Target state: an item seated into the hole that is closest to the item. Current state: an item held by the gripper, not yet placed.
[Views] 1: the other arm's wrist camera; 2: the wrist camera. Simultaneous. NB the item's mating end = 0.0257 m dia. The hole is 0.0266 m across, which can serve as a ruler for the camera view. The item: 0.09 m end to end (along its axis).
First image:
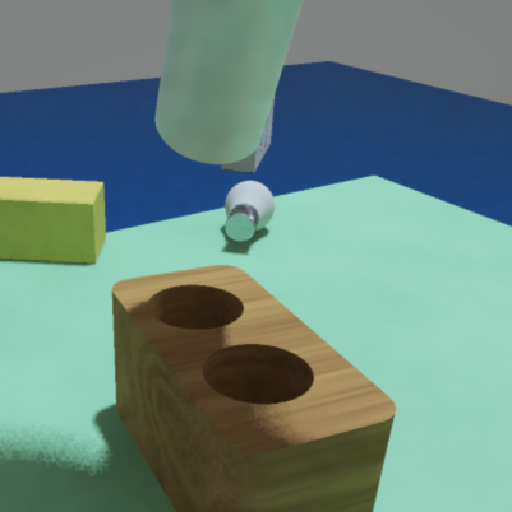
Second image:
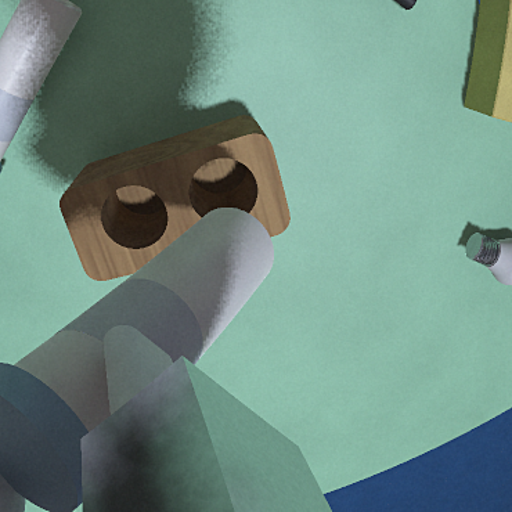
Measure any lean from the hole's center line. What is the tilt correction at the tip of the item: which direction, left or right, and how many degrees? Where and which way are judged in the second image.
Left, 28°

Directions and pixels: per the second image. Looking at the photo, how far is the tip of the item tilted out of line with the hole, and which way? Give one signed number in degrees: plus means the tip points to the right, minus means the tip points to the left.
28°

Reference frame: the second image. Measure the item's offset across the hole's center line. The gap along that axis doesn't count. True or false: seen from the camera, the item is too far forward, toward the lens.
False
